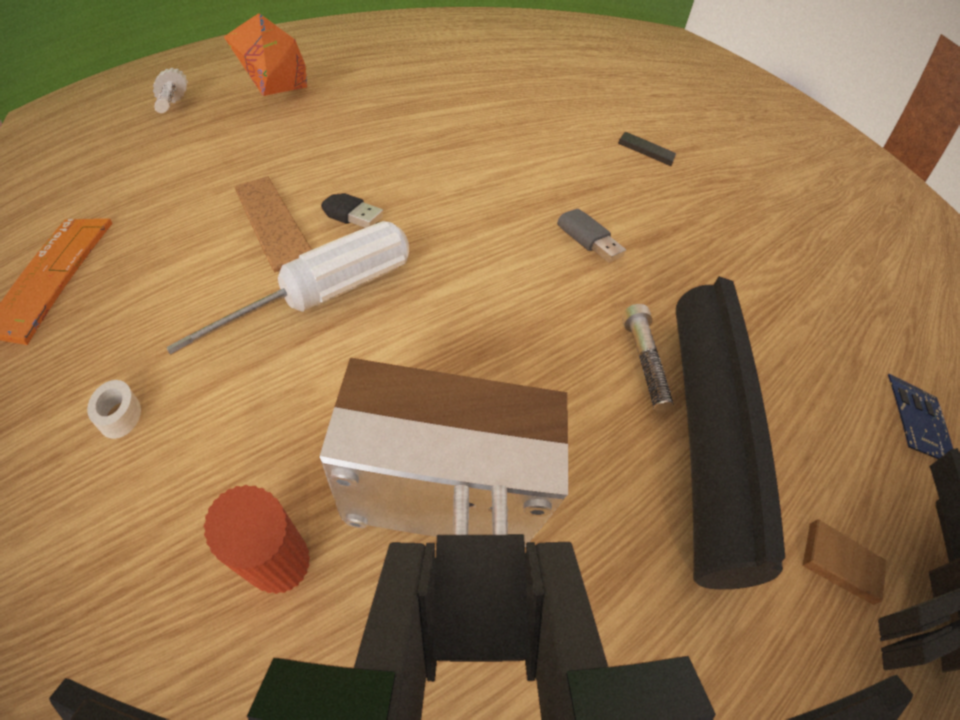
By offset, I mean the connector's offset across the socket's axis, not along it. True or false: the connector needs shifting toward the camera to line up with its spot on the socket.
False
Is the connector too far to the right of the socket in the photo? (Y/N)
N
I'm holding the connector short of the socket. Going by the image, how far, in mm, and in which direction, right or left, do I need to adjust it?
0.9 mm, right
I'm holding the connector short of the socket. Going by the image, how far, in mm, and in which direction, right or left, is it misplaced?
0.9 mm, left
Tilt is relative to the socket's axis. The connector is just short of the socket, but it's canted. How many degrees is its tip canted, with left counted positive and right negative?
+5.5°
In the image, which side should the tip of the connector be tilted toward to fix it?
Right
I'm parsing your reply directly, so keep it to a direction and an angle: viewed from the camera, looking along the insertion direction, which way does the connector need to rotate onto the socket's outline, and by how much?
clockwise 8.2°
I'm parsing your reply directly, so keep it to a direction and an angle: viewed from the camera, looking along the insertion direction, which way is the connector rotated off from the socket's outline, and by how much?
counterclockwise 8.2°
